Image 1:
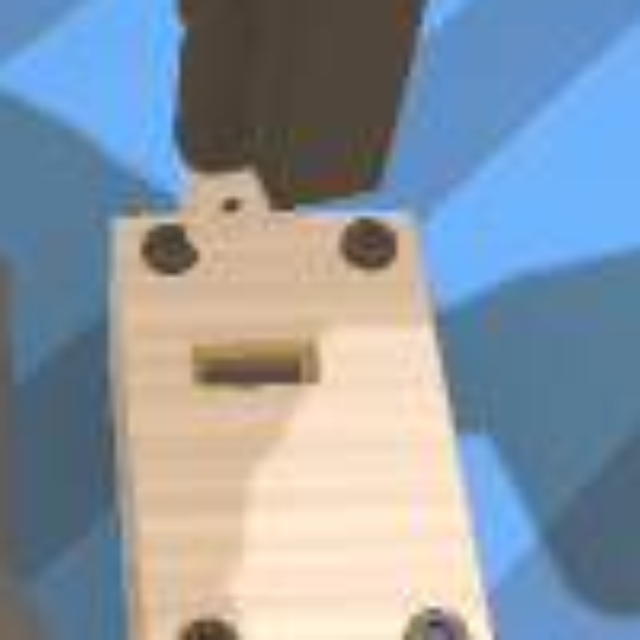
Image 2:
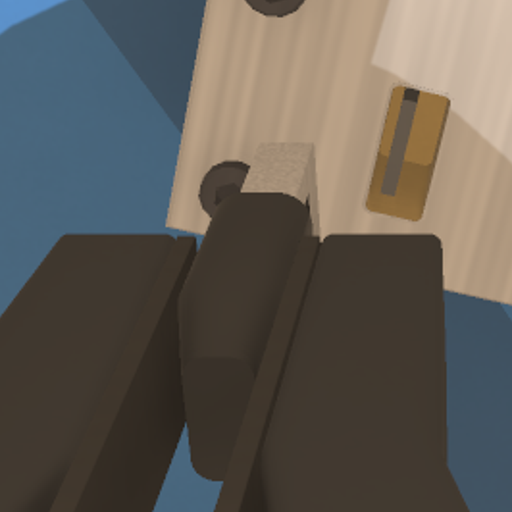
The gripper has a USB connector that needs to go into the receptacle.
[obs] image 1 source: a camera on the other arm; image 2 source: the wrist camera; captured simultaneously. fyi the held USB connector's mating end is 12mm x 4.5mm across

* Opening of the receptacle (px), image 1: (255, 364)
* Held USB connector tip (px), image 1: (243, 220)
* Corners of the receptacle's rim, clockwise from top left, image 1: (188, 344), (315, 341), (321, 384), (193, 387)
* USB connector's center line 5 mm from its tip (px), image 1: (247, 187)
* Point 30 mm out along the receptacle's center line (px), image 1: (282, 163)
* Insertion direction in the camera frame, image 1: [-0.06, 0.67, 0.74]
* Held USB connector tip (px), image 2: (291, 207)
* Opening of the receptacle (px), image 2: (407, 154)
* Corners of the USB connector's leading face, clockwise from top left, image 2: (258, 141), (314, 140), (323, 270), (269, 271)
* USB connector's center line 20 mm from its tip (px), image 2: (251, 331)
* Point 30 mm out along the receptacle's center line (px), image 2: (370, 326)
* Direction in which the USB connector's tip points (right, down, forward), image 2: [-0.01, -0.41, 0.91]
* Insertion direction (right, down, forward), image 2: [0.00, -0.41, 0.91]
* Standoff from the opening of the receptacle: 12 mm
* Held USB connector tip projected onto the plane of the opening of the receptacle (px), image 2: (312, 145)
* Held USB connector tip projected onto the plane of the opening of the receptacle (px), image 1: (234, 298)
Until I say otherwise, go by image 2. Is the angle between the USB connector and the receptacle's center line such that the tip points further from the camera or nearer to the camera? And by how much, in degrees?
0 degrees
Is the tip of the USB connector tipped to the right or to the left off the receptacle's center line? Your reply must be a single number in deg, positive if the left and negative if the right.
0
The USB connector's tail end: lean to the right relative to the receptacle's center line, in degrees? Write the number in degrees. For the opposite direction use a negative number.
0
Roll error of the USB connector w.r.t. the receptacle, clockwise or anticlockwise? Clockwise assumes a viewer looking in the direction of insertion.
Anticlockwise
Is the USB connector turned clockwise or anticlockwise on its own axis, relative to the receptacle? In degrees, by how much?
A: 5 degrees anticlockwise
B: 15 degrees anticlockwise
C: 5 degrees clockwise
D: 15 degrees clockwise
B
